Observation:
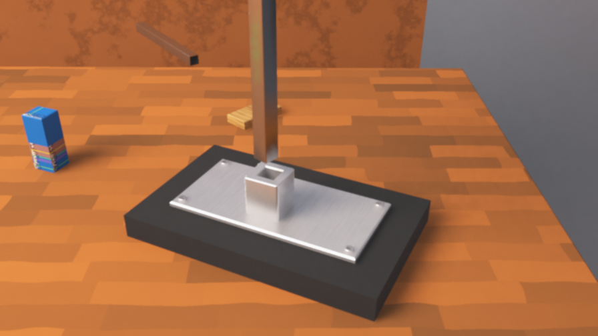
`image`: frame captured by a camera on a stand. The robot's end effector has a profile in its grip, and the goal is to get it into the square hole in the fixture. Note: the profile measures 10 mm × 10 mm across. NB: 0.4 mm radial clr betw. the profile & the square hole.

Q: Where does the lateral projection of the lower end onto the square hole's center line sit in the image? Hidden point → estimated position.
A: (269, 156)
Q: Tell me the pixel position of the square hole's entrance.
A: (269, 172)
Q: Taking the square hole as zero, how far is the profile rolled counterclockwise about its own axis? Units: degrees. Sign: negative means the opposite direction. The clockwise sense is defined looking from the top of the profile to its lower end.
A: -17
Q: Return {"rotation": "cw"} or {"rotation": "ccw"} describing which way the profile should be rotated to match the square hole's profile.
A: {"rotation": "ccw"}
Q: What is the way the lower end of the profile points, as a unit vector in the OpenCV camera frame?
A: [-0.01, 0.86, 0.52]
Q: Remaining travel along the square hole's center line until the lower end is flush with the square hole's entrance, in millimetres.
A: 10.4 mm
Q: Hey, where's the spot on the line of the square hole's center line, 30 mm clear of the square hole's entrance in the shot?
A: (268, 125)
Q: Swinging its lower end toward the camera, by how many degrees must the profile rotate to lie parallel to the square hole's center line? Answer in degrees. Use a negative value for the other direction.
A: 0
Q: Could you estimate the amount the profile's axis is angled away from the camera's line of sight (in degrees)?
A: 60°
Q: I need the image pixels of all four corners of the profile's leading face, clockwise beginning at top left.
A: (253, 157), (266, 151), (278, 157), (265, 163)
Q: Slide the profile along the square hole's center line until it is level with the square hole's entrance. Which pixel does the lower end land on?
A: (266, 173)
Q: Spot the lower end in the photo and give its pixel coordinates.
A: (266, 157)
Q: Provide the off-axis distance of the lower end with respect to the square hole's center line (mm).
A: 1.8 mm
